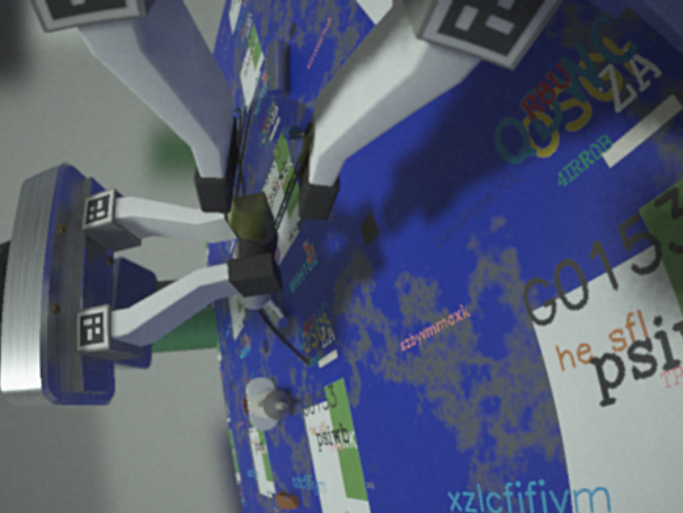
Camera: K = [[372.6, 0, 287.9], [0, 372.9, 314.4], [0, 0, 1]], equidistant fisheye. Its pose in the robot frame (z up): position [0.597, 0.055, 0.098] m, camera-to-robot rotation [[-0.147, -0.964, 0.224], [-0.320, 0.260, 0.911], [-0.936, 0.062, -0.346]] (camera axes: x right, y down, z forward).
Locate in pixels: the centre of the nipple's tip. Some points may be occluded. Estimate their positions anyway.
(259, 230)

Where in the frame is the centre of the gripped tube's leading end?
(254, 218)

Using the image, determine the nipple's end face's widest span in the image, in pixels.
33

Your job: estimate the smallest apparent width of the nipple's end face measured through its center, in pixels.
29

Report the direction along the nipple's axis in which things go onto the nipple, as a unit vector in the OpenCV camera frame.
[-0.11, 0.24, 0.96]

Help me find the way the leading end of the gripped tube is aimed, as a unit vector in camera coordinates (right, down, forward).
[-0.21, 0.31, 0.92]

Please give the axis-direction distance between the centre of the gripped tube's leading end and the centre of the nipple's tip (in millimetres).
7.1

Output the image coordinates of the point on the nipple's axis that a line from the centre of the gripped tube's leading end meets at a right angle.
(260, 220)

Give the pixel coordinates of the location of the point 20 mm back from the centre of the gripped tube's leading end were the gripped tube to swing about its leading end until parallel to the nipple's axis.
(256, 185)

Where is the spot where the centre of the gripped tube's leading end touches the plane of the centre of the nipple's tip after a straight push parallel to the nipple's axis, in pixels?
(253, 228)

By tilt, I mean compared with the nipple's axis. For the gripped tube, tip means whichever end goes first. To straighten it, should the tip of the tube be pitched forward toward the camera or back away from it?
The tip should be pitched back away from the camera.

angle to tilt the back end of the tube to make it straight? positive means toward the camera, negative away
+5°

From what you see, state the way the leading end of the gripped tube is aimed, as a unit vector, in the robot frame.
[-0.07, 0.99, -0.10]

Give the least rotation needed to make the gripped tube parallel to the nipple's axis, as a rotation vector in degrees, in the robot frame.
[-6, -1, -4]

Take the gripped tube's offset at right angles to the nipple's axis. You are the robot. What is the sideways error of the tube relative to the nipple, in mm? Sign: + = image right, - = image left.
-1.9 mm

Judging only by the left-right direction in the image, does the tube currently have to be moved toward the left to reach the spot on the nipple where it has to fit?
No

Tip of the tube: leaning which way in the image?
Left

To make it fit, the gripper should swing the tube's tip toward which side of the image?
Right

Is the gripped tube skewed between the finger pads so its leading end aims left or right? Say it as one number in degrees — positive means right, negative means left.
-7
